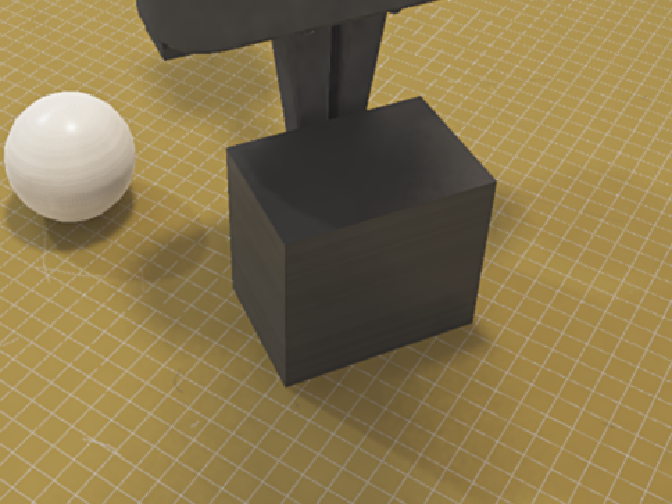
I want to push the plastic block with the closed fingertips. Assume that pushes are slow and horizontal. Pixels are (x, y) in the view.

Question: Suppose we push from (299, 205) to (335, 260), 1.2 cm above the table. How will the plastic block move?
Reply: It slides along with almost no turn.
